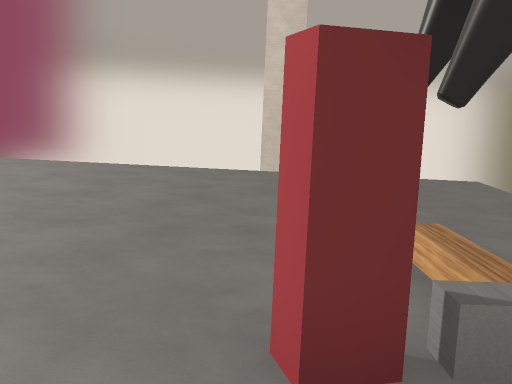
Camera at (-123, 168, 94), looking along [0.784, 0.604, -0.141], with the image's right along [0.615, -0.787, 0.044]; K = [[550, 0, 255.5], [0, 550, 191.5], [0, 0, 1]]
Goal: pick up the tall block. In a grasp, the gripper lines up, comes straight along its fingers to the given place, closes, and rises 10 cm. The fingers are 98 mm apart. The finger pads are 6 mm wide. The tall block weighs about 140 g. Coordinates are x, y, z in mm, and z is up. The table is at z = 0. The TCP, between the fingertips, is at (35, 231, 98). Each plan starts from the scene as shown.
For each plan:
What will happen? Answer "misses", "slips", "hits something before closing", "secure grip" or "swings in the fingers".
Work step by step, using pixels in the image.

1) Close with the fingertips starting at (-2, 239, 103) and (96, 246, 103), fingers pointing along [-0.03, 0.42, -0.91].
Open fingertips: (329, 79) and (441, 98)
Their height above the table: 103 mm
Way in: clear.
The fingers overlap it by 17 mm from their tips.
They meet a corner or a slope.
That's too steep for friction to hold.
Answer: slips

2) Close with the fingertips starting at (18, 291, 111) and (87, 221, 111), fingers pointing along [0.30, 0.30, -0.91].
Open fingertips: (228, 59) and (505, 75)
Their height above the table: 111 mm
Way in: clear.
The fingers overlap it by 13 mm from their tips.
Width at the pads: 42 mm
Once gripped, the pads press on it about 5° from head-on.
Weight: about 140 g
Center of mass: (343, 208)
The pads can hold that.
Answer: secure grip
